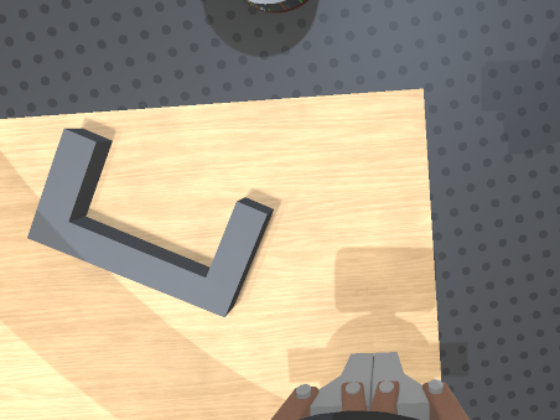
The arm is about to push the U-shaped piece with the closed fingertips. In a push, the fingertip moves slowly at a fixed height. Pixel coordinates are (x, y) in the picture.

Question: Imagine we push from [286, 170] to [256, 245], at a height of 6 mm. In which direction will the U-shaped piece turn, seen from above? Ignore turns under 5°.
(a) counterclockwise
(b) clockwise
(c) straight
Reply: b
